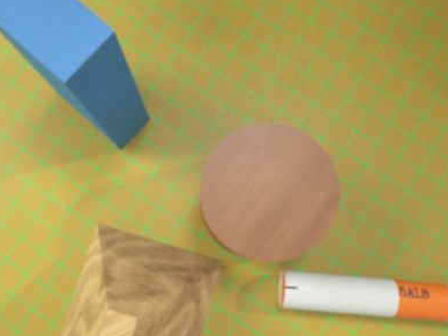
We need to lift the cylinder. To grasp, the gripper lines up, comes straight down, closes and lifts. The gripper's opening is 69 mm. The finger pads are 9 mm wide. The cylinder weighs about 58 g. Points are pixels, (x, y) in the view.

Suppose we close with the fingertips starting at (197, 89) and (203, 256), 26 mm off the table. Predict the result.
It slips out as the fingers close.
